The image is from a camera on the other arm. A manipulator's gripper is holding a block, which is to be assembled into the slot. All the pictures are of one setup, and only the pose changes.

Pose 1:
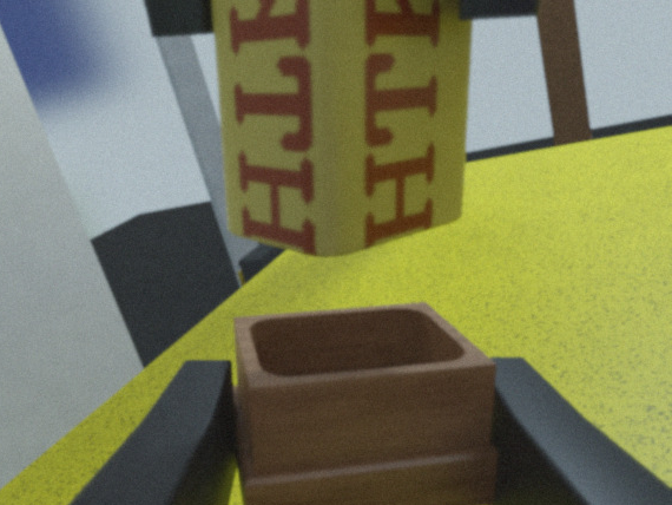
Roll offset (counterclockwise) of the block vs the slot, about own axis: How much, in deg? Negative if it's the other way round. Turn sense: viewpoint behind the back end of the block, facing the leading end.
32

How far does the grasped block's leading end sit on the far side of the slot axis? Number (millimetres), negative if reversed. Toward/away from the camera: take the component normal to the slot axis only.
-2.7

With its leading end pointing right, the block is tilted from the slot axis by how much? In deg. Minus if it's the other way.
1

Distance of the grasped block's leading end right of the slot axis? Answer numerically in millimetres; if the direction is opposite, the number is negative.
-0.8

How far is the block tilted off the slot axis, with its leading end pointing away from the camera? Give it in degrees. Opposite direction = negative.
1

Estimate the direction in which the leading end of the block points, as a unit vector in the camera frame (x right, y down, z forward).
[0.04, 0.94, 0.33]

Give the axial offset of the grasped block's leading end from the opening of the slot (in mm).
19.4 mm

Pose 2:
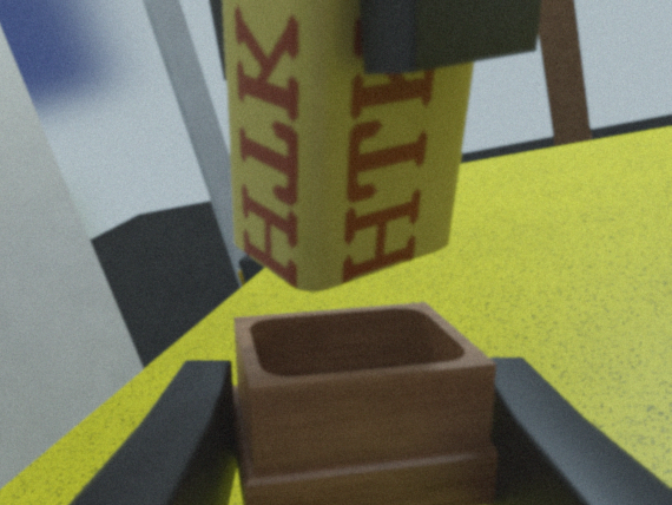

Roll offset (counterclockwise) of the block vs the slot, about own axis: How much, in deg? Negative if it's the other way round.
24

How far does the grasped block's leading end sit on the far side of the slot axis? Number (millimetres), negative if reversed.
6.1

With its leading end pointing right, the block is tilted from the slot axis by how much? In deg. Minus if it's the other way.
-2

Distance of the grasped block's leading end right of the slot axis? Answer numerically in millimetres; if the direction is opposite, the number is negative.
-1.7

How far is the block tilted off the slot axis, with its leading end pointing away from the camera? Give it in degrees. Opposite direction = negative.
12

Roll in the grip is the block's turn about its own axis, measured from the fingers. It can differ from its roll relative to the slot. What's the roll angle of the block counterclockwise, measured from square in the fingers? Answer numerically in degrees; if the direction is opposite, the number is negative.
-1

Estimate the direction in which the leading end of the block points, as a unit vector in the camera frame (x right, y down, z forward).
[0.00, 0.87, 0.50]

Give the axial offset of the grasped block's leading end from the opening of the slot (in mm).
14.4 mm

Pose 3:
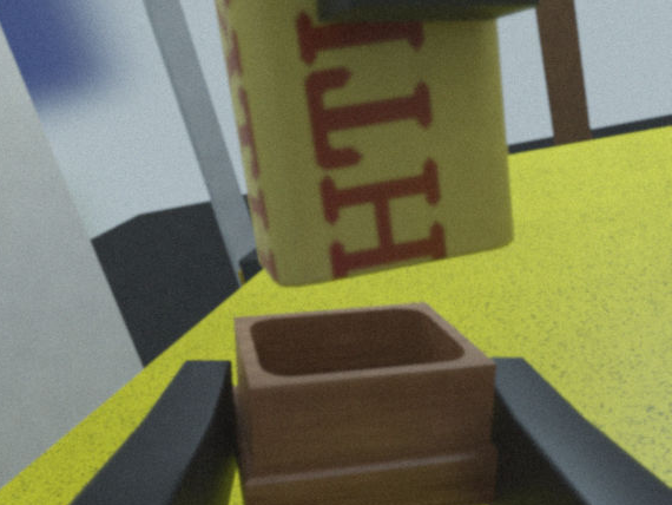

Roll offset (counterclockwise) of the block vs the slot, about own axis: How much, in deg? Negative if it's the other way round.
0

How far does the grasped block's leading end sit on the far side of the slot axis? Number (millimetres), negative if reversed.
-11.3

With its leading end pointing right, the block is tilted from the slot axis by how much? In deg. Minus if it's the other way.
8

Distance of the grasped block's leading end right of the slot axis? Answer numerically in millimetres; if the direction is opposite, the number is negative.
3.8

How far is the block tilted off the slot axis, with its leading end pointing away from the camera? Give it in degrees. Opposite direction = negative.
-4

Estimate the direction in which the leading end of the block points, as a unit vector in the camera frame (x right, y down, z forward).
[0.16, 0.96, 0.22]

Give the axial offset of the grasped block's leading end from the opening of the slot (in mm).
17.2 mm

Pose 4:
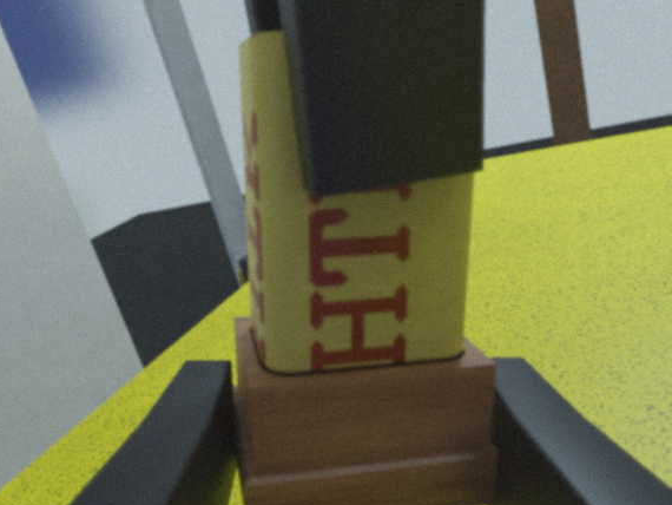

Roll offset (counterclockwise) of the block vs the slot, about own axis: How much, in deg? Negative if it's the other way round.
0

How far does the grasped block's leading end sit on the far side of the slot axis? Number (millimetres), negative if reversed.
0.0

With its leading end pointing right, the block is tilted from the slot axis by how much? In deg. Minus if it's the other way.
0

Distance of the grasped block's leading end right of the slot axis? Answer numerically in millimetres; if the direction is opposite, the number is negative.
0.0

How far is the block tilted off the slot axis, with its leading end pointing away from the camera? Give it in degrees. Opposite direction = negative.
0

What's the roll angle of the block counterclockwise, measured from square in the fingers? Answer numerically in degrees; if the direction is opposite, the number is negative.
0

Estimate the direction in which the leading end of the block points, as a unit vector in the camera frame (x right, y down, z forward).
[0.02, 0.95, 0.31]

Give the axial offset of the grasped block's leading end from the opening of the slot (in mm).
0.2 mm

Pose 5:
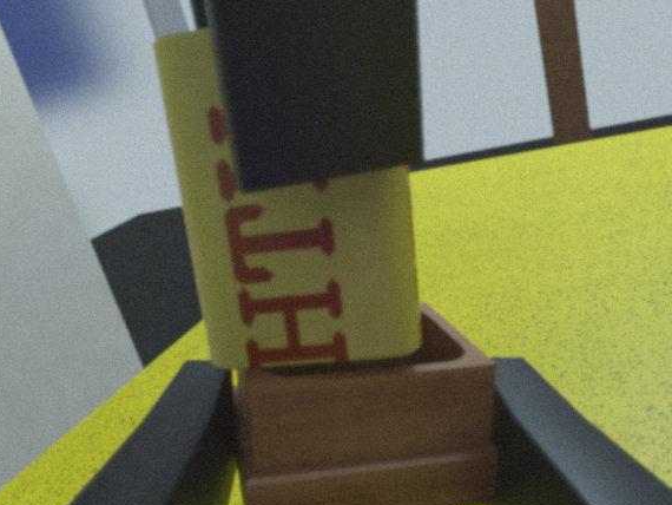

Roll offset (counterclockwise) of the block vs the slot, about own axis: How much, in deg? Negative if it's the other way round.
-16

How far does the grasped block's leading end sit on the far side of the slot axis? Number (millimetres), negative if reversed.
-2.9

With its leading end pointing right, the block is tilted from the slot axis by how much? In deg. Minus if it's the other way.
6

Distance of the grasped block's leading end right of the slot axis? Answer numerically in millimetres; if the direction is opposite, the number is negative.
-5.3

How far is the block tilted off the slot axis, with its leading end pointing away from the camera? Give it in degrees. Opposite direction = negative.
0

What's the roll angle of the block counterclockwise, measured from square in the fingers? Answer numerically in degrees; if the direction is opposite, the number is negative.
-16

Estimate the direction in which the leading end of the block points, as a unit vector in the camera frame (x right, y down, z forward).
[0.13, 0.95, 0.29]

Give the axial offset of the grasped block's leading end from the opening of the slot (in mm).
1.8 mm

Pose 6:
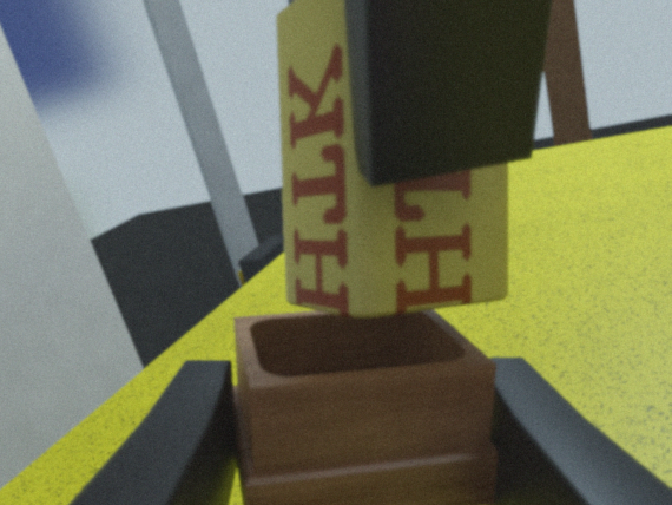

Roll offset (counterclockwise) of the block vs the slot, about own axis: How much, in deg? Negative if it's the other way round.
20

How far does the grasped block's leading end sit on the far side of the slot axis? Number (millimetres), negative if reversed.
2.0

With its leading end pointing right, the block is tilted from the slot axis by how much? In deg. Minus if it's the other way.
2

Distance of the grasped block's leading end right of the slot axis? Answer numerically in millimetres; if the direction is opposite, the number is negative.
7.0

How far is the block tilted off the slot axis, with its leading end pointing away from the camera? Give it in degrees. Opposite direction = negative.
-12

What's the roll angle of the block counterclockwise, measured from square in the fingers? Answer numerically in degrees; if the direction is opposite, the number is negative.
19

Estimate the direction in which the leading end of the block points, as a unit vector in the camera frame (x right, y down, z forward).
[0.04, 0.99, 0.11]

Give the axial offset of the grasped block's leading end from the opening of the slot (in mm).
5.9 mm

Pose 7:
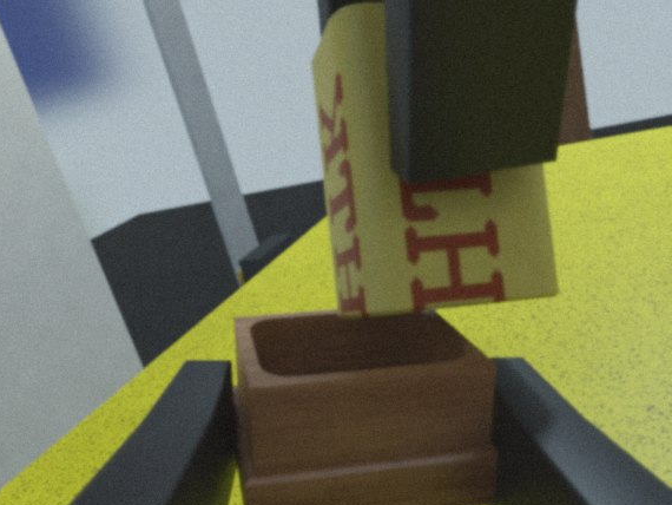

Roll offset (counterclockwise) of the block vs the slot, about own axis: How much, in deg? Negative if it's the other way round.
0

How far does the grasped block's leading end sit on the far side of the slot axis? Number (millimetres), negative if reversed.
3.7

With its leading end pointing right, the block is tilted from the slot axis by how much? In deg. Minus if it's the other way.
8

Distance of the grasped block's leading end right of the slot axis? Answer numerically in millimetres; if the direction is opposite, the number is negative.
14.4

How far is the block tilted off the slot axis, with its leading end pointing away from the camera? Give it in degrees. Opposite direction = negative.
-20

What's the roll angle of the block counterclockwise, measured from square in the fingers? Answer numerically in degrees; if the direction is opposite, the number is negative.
0

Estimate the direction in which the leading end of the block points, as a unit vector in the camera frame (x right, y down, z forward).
[0.10, 0.99, -0.05]

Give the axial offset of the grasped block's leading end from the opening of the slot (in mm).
4.4 mm

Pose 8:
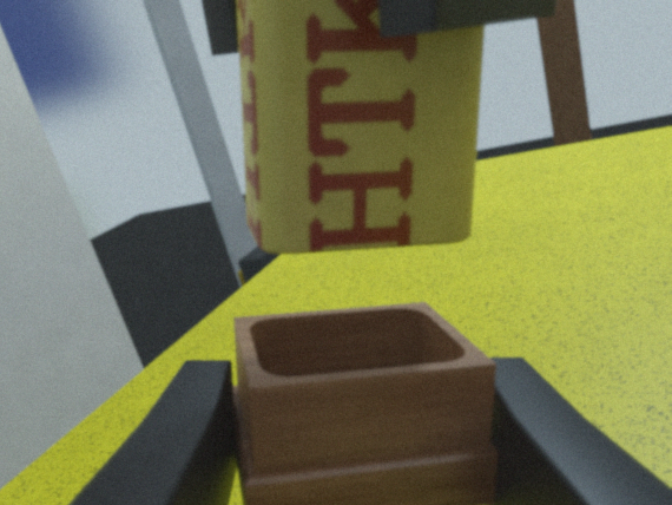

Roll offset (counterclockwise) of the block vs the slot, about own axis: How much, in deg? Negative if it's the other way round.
0

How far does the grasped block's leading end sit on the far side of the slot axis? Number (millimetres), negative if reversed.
0.0

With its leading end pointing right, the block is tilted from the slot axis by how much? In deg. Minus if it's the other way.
0

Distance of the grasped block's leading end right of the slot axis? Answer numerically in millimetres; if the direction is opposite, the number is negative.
0.1

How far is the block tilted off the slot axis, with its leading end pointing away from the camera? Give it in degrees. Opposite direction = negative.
0

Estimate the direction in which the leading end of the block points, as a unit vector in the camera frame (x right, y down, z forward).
[0.02, 0.95, 0.31]

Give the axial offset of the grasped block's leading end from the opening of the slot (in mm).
17.7 mm
